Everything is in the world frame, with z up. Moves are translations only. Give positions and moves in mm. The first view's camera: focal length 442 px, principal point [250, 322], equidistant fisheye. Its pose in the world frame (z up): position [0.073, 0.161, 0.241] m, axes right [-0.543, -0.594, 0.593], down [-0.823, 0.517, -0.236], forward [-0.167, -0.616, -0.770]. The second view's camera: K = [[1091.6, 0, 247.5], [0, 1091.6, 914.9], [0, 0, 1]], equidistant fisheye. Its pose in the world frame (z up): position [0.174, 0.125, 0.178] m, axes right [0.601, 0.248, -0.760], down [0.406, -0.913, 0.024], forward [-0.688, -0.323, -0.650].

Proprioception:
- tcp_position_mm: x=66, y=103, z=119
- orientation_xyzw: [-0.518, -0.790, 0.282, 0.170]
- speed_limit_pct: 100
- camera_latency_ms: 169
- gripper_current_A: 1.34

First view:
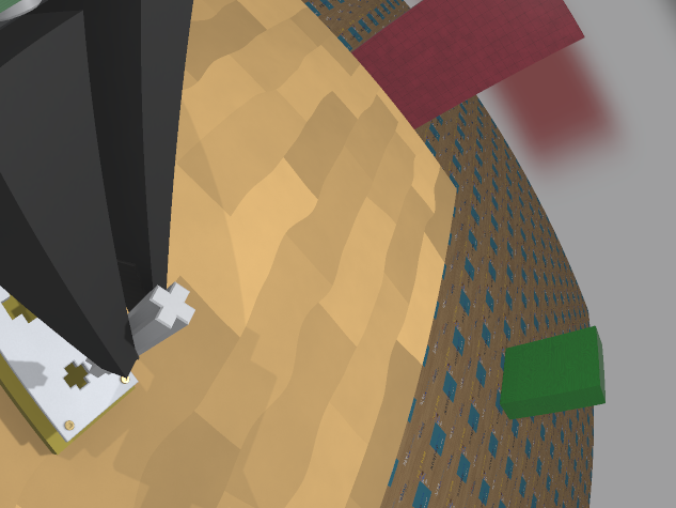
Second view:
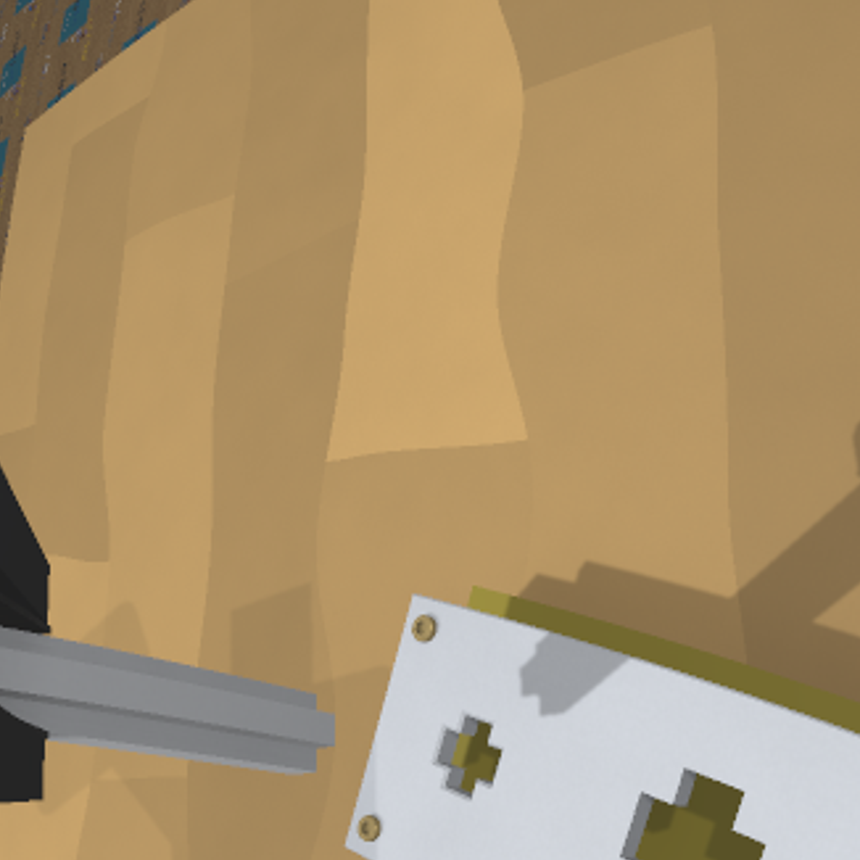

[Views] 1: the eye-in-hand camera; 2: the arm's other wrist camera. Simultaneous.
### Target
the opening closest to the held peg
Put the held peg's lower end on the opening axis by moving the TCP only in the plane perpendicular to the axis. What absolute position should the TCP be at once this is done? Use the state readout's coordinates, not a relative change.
x=66, y=103, z=119
